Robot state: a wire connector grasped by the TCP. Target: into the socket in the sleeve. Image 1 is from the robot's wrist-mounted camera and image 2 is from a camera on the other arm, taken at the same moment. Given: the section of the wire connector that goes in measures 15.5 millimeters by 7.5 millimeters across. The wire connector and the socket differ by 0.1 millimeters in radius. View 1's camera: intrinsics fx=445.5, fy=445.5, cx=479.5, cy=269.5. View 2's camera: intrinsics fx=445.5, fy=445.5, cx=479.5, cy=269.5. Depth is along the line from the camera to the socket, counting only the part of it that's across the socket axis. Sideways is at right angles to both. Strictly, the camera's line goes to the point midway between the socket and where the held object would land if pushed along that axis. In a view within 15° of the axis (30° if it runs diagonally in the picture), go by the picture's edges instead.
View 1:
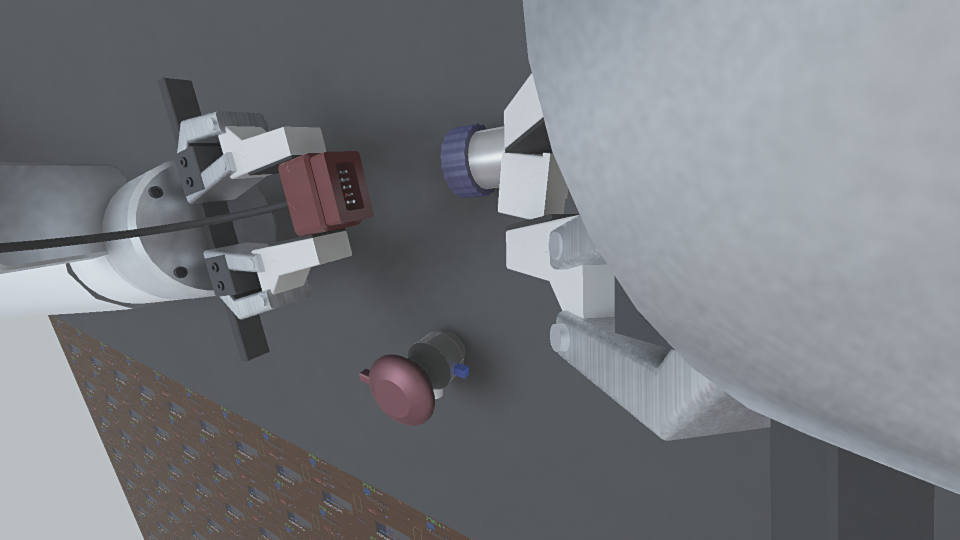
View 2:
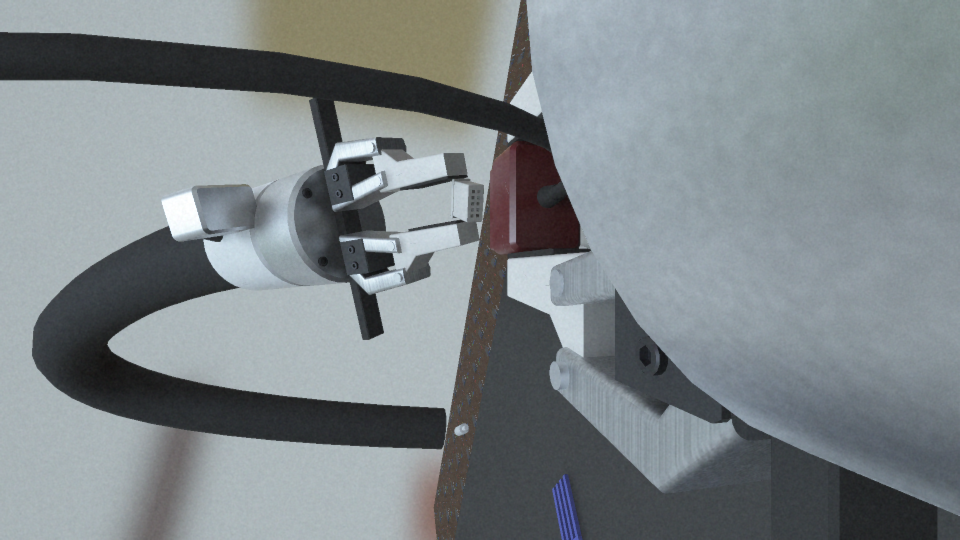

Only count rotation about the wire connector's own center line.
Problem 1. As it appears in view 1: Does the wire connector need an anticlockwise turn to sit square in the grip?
No
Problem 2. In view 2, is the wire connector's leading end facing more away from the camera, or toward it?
Toward
